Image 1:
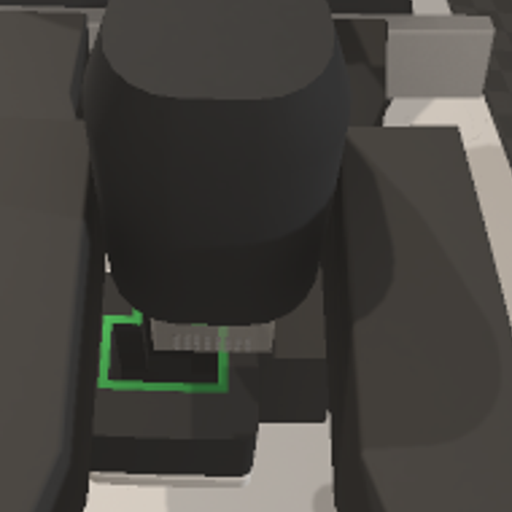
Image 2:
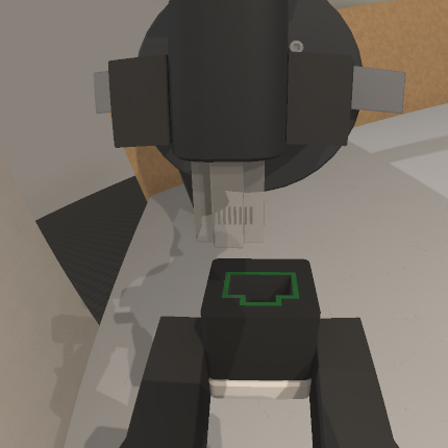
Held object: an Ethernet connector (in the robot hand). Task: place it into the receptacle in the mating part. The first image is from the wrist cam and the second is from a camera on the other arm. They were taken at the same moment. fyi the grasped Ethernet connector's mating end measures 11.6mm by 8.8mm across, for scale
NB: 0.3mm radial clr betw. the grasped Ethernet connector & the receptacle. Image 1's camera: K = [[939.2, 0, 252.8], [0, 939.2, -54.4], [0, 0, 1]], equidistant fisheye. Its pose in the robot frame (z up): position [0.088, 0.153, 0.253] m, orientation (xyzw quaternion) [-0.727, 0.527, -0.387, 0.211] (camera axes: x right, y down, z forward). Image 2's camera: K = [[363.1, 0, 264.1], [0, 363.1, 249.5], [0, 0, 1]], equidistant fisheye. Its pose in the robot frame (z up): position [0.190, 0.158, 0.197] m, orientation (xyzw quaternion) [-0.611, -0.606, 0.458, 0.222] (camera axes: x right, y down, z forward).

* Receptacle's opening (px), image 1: x=164, y=353
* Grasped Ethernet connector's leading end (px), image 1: x=212, y=322
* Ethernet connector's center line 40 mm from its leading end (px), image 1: x=217, y=77
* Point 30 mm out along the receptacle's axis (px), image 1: x=150, y=220
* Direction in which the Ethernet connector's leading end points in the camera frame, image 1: [-0.04, 0.73, 0.68]
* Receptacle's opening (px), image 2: x=260, y=284
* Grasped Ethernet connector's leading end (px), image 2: x=231, y=234
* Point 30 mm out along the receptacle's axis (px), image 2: x=262, y=124
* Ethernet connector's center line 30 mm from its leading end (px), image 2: x=228, y=60
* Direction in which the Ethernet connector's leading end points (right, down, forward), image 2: [-0.01, 0.88, 0.47]
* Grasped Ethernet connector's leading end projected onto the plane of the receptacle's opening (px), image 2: x=233, y=282
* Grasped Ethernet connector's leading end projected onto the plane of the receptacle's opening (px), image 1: x=212, y=359
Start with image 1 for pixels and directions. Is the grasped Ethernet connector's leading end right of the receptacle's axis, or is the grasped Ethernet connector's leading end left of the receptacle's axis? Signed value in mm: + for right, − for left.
5.3
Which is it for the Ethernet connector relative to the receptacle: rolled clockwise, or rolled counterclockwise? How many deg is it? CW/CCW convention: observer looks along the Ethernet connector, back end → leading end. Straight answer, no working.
0 deg
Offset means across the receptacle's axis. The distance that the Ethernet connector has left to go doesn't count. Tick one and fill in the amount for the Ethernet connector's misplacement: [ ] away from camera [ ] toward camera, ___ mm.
Toward camera, 1.0 mm
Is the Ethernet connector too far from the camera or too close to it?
Too close to the camera, by 1.0 mm.
